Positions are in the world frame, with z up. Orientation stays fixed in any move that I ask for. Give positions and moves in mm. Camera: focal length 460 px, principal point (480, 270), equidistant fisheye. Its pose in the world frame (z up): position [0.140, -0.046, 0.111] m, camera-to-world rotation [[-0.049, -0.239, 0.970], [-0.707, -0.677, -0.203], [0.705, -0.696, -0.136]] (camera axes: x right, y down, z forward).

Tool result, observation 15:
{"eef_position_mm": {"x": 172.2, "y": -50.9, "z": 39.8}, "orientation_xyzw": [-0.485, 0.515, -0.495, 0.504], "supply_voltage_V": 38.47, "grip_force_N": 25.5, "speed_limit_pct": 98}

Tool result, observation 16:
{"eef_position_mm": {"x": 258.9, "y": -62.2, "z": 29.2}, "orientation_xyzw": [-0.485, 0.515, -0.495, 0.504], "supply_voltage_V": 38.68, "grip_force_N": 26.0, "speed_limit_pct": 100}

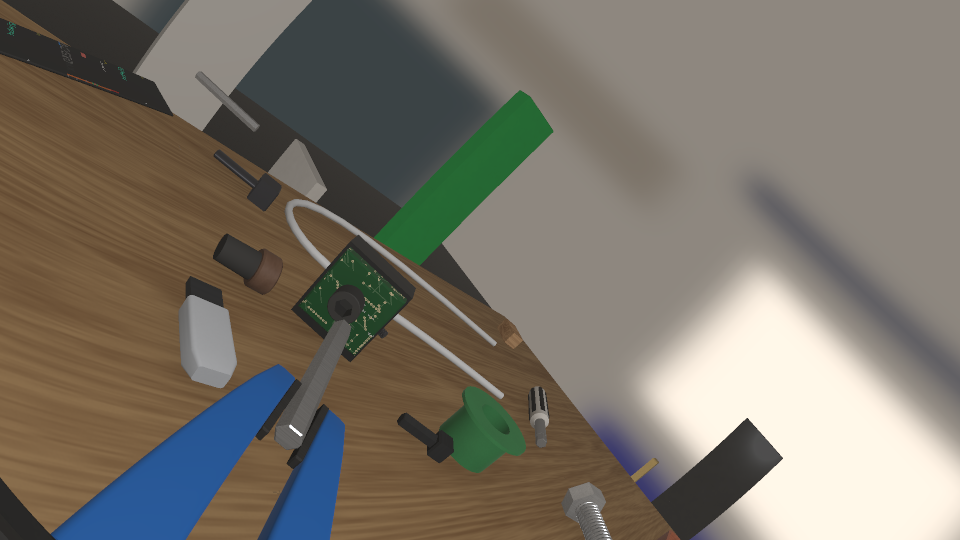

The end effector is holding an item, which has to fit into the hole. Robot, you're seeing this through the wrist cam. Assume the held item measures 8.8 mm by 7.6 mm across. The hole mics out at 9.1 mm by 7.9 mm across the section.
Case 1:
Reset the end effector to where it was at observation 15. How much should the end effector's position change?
{"x": -86.7, "y": 11.3, "z": 10.6}

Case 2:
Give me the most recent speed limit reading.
100%

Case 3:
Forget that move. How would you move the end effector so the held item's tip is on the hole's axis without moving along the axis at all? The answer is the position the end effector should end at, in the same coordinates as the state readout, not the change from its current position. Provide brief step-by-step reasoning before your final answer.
Now at {"x": 258.9, "y": -62.2, "z": 29.2}
Move by {"x": 0.0, "y": 4.8, "z": 2.2}
x: 258.9 + 0.0 = 258.9
y: -62.2 + 4.8 = -57.4
z: 29.2 + 2.2 = 31.4
Answer: {"x": 258.9, "y": -57.4, "z": 31.4}
